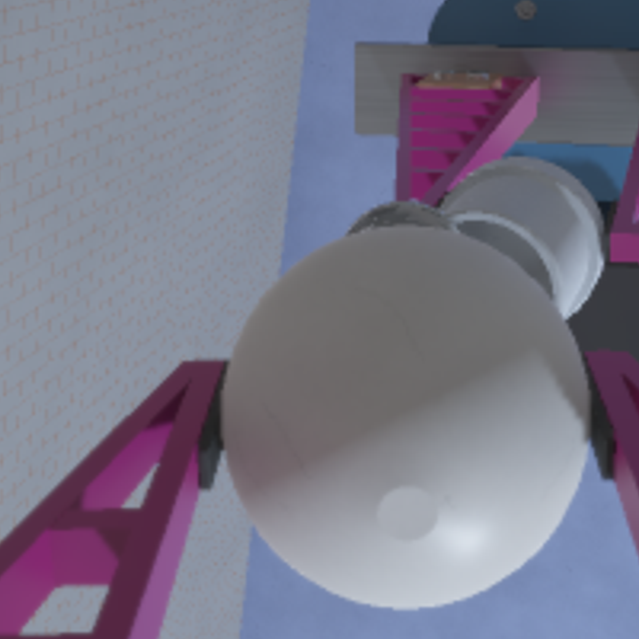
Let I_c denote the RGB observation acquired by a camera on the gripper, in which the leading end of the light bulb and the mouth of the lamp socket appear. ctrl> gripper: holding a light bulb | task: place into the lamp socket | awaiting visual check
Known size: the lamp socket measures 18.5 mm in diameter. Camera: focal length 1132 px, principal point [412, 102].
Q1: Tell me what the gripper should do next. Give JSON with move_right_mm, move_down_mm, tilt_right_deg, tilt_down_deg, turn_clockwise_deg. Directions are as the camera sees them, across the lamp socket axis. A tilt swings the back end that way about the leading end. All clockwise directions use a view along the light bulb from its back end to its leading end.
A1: {"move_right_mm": 9.4, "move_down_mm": 3.8, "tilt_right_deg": -19, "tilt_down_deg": -3, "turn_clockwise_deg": 0}
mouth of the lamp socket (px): [480, 291]
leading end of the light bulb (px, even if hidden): [403, 261]
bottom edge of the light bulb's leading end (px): [403, 318]
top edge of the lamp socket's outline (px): [481, 220]
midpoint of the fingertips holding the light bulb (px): [405, 373]
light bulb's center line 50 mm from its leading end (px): [407, 484]
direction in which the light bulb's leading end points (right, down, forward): [-0.01, -0.23, 0.97]
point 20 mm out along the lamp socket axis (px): [433, 351]
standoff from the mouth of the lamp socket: 3 mm
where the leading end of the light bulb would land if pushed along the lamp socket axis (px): [409, 255]
